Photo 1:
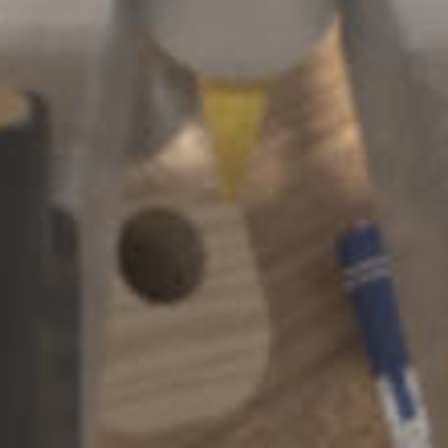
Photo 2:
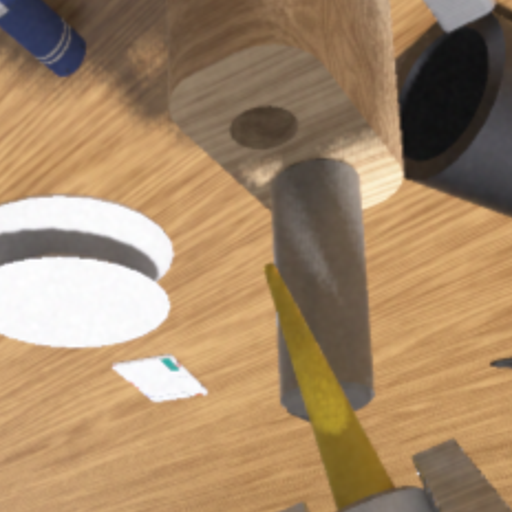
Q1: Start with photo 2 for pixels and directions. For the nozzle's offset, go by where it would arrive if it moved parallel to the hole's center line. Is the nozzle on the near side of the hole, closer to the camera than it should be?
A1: Yes
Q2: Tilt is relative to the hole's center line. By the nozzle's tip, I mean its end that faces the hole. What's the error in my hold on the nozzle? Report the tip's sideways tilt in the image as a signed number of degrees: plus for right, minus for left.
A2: -18.1°
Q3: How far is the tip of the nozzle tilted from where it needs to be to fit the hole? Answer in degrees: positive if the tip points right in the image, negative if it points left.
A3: -18.1°
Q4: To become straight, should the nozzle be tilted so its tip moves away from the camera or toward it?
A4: It should be tilted so its tip moves toward the camera.
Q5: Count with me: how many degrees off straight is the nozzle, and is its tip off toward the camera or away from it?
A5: 2.0 degrees, away from the camera.
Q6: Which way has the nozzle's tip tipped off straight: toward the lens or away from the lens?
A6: Away from the lens, by 2.0°.
